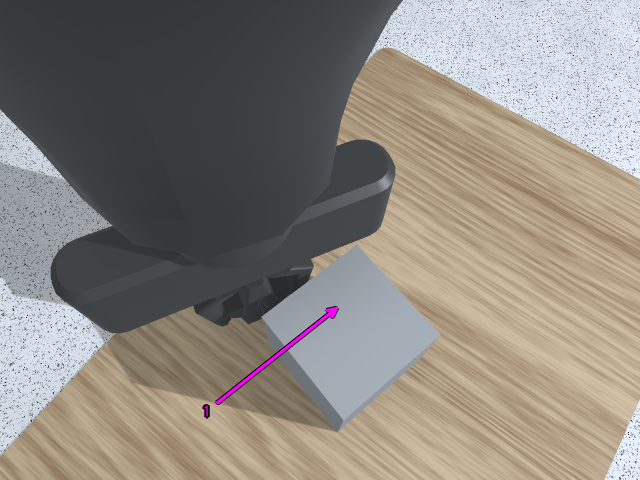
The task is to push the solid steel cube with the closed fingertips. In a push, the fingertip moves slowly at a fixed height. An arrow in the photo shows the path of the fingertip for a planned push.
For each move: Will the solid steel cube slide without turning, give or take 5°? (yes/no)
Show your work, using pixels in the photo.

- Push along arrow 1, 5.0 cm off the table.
Center of mass: (346, 341)
Path: (217, 402) to (335, 308)
Looking along the push, its line passes 1.2 cm left of the center of mass.
Pushing on the left turns it clockwise.
Answer: no
